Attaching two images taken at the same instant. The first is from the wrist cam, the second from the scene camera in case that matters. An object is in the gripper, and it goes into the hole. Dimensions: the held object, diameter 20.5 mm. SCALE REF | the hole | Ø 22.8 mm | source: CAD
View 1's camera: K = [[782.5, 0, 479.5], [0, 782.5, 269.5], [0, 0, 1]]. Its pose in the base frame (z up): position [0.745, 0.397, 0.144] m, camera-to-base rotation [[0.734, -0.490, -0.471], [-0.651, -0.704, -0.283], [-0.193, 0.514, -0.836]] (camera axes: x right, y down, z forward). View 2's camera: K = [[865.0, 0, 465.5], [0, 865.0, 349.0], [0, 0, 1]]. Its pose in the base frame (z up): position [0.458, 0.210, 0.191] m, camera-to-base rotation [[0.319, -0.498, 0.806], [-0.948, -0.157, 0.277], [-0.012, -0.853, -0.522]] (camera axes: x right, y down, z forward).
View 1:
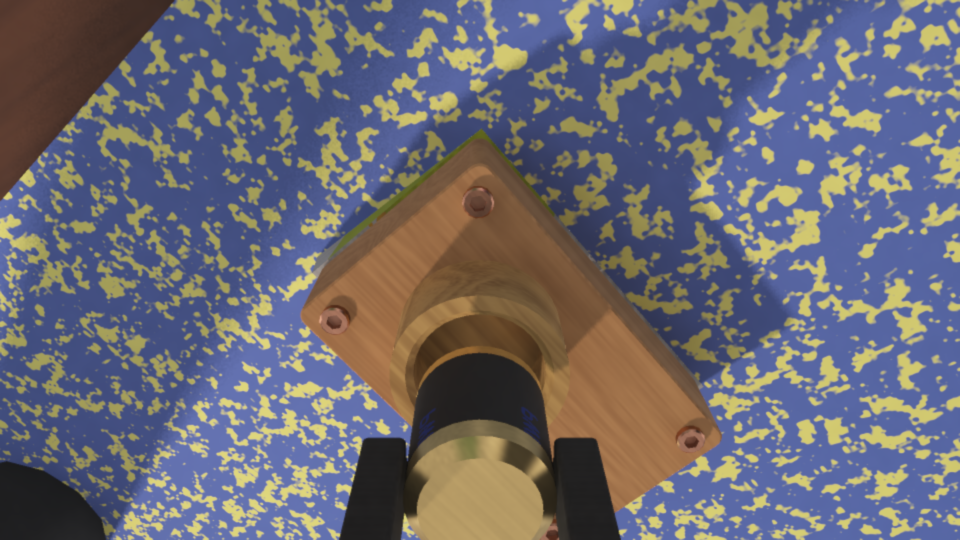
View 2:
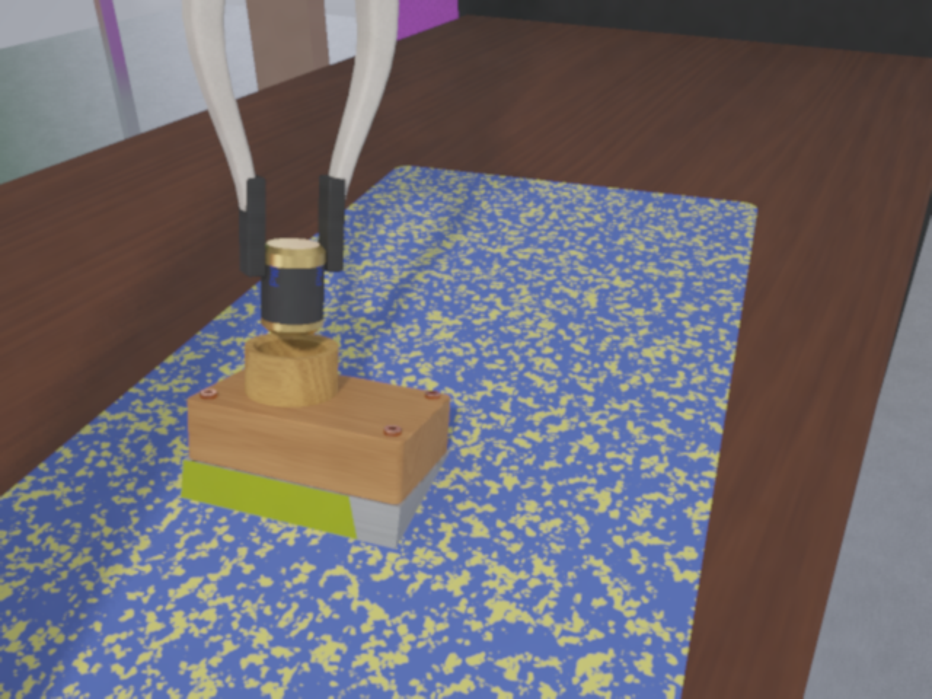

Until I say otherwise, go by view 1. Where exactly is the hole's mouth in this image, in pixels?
(479, 378)
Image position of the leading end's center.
(479, 395)
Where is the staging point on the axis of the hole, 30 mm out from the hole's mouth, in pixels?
(479, 489)
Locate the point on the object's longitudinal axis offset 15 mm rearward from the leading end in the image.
(479, 449)
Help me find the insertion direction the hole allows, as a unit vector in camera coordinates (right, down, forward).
[0.00, -0.37, 0.93]
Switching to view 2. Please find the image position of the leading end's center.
(292, 329)
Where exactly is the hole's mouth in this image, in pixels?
(292, 345)
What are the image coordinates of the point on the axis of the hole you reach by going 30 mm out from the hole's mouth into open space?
(293, 256)
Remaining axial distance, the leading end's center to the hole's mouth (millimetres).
5.6 mm
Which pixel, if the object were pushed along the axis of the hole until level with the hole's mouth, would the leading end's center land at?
(292, 345)
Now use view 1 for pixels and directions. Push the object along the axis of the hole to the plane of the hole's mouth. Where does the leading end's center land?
(479, 378)
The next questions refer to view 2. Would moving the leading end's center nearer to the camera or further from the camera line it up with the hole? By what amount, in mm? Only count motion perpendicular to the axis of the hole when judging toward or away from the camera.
0.1 mm further
